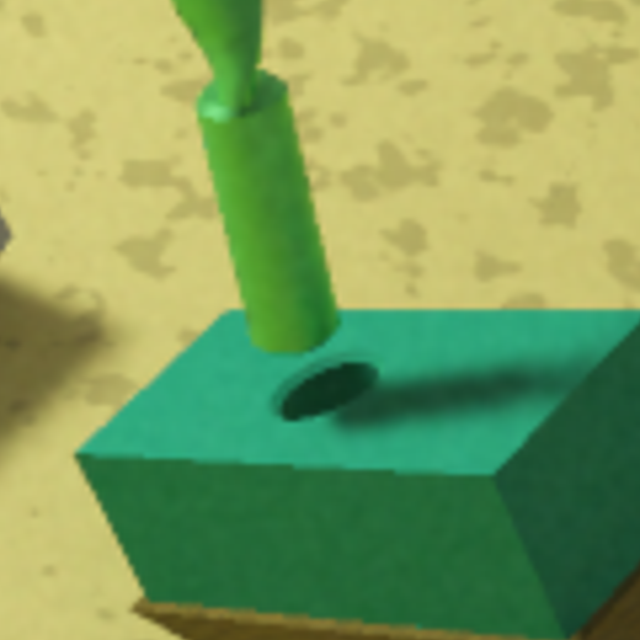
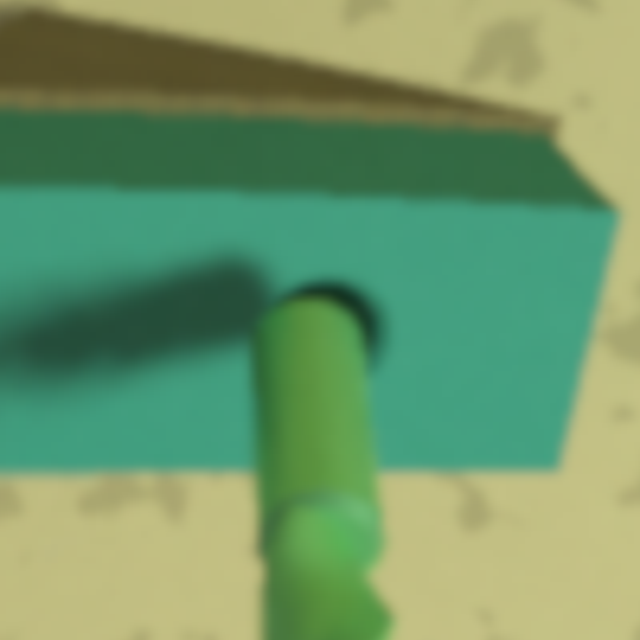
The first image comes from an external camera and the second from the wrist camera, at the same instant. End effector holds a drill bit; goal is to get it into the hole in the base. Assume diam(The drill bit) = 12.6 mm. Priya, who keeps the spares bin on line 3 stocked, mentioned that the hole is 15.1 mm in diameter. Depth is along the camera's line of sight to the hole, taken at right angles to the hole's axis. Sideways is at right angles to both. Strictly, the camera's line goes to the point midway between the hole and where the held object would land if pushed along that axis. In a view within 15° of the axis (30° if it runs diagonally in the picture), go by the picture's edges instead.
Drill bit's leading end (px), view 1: (297, 336)
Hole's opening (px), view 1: (325, 384)
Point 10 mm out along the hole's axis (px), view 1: (298, 326)
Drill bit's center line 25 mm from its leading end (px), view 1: (259, 178)
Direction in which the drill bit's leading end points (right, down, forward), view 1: [0.25, 0.85, 0.47]
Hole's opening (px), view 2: (321, 340)
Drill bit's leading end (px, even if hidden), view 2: (305, 343)
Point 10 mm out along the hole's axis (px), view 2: (343, 379)
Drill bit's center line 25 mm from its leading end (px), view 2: (315, 469)
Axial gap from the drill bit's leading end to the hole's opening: 12.5 mm
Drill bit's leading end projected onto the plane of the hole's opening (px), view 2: (279, 294)
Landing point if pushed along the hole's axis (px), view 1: (332, 410)

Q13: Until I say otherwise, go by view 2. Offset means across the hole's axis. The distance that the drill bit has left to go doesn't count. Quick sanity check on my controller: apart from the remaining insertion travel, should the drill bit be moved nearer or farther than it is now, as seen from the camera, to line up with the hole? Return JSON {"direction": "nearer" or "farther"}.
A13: {"direction": "farther"}

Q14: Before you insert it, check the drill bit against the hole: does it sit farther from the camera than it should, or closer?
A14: Closer

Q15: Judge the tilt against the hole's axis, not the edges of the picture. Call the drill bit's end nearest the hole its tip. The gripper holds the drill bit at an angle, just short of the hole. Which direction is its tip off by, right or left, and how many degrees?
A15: Right, 12 degrees

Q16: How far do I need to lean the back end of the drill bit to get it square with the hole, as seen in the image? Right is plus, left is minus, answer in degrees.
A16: 12°

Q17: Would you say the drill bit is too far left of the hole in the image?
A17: Yes

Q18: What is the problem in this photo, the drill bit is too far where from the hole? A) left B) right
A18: A
